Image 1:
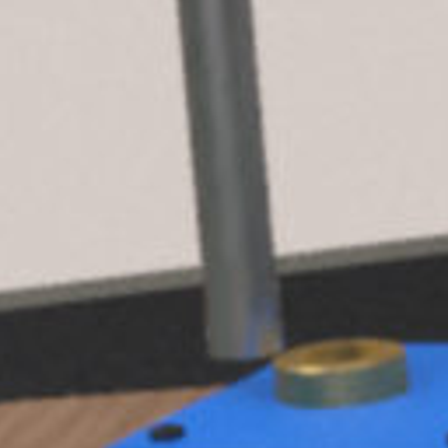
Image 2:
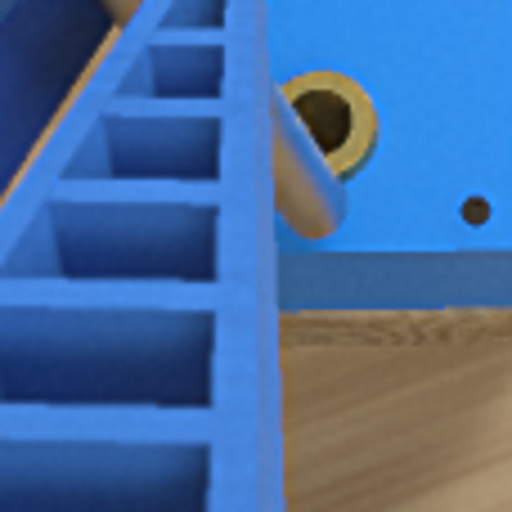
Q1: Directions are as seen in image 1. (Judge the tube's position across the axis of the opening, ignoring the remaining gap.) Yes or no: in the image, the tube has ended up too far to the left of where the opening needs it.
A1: Yes
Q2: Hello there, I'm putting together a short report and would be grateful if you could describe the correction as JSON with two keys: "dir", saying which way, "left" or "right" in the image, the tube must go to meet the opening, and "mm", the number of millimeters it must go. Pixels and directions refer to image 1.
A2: {"dir": "right", "mm": 11.3}
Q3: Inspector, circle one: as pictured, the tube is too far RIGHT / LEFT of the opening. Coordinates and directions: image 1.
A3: Left
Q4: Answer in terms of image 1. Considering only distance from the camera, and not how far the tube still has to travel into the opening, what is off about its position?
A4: It is too far from the camera
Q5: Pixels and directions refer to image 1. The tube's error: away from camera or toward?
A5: Away from the camera.
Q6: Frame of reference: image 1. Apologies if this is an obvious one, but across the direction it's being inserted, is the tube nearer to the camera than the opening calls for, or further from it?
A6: further
